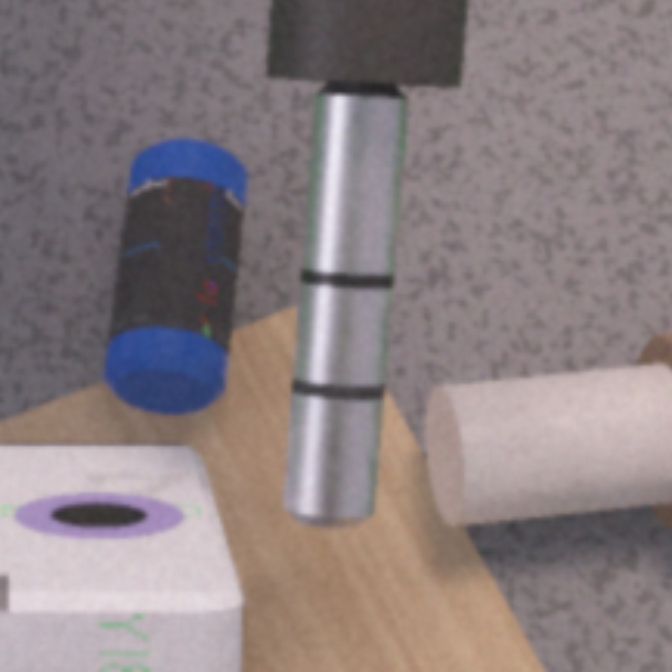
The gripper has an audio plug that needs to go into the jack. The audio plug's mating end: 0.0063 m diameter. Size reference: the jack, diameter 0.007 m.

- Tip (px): (327, 522)
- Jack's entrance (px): (99, 515)
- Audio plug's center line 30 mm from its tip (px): (362, 82)
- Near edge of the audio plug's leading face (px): (329, 528)
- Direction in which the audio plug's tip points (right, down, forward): [-0.05, 0.98, 0.19]
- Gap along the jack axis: 0.9 mm
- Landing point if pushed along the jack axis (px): (327, 534)
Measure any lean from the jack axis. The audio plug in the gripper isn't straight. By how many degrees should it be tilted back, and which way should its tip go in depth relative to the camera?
5°, tip away from the camera
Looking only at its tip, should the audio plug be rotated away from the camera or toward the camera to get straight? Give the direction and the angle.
Away from the camera, 5°
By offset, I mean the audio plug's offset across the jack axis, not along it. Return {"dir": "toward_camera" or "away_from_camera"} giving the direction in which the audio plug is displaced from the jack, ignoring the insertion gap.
{"dir": "toward_camera"}
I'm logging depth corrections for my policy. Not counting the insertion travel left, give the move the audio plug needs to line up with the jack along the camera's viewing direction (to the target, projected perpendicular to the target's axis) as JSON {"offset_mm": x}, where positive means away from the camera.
{"offset_mm": 3.5}
